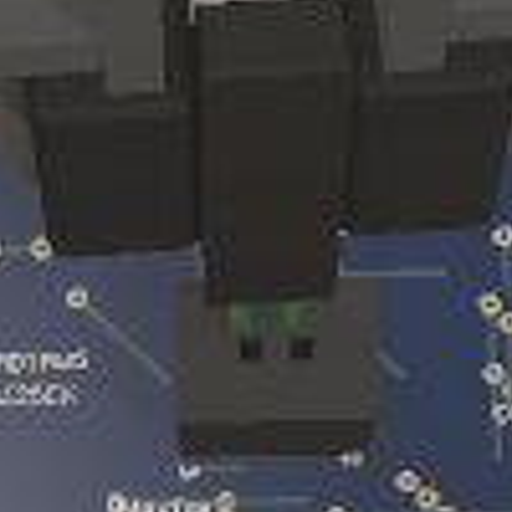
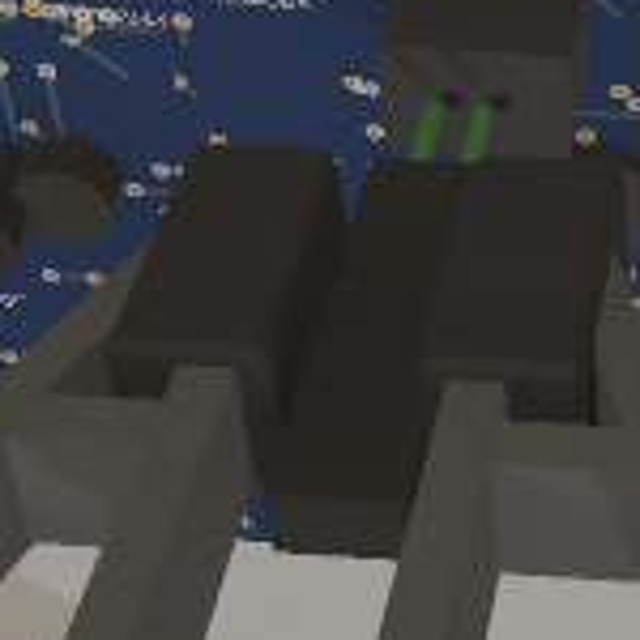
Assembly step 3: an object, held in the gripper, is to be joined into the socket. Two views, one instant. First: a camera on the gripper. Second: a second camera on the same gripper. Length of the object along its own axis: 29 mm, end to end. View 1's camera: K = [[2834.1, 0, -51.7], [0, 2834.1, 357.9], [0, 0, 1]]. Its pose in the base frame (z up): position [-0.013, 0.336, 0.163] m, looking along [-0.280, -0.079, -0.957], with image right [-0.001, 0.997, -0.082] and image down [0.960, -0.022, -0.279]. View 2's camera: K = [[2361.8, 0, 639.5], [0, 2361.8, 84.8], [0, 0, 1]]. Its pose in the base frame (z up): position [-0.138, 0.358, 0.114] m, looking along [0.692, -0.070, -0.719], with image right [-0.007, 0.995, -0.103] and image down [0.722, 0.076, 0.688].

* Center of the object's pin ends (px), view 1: [265, 322]
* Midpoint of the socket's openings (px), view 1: [276, 348]
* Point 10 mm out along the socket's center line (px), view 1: [282, 287]
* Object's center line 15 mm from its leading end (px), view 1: [269, 186]
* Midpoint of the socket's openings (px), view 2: [474, 103]
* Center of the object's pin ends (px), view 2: [459, 110]
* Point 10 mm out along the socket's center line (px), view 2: [443, 245]
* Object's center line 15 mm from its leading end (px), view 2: [403, 308]
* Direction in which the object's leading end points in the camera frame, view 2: [0.11, -0.60, 0.79]
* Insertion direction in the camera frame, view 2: [0.10, -0.69, 0.72]
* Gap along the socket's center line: 2 mm
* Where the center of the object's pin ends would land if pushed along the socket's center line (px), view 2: [464, 89]
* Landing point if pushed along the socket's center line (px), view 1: [265, 331]
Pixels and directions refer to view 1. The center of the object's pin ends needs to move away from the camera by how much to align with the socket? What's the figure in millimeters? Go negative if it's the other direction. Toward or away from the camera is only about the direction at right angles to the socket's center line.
-1
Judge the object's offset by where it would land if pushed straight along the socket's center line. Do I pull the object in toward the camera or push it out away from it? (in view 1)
Pull it in toward the camera, 1 mm.
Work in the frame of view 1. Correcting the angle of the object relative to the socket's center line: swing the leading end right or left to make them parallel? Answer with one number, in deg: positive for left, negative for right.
1
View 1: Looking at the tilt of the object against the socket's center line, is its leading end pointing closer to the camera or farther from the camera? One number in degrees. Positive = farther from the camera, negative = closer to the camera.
-7
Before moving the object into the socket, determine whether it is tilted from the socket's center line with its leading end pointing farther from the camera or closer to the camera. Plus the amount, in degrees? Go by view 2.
6 degrees farther
